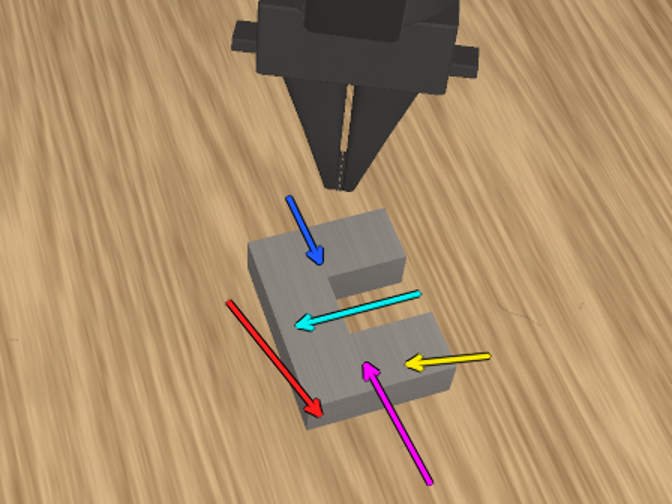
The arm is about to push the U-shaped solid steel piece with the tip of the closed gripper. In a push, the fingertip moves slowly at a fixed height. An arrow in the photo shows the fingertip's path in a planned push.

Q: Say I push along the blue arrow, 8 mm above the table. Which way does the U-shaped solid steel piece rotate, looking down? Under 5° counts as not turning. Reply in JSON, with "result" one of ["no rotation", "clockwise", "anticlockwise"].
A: {"result": "no rotation"}
